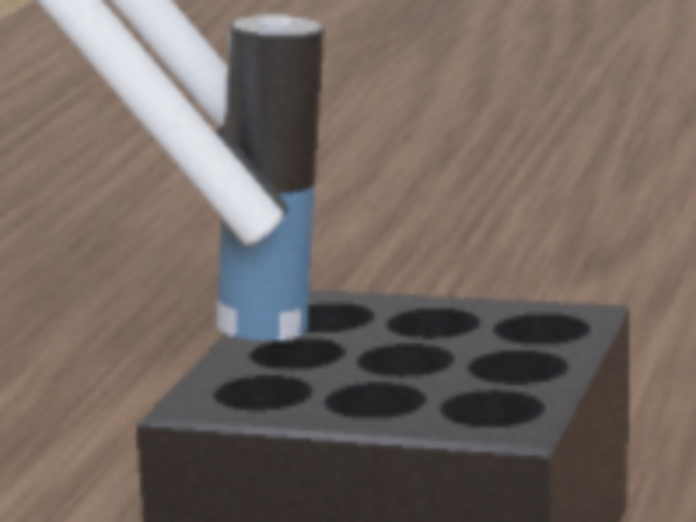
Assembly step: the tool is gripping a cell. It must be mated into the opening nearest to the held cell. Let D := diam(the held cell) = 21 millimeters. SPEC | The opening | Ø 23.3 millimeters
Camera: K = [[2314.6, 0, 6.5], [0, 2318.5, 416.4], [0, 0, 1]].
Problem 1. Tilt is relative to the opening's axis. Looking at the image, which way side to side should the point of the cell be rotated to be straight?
Right
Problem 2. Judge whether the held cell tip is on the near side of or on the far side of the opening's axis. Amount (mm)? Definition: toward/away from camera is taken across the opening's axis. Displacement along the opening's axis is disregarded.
Unclear from this view: somewhere between 3 mm to the near side and 7 mm to the far side. A closer look or another angle would help.
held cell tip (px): [261, 326]
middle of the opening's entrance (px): [263, 392]
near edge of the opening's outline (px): [264, 410]
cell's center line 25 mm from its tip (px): [266, 222]
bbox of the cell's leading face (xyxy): [215, 311, 306, 341]
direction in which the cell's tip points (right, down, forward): [-0.01, 0.93, 0.37]
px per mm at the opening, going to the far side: 1.5
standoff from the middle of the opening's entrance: 16 mm
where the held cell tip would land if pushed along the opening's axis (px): [264, 392]
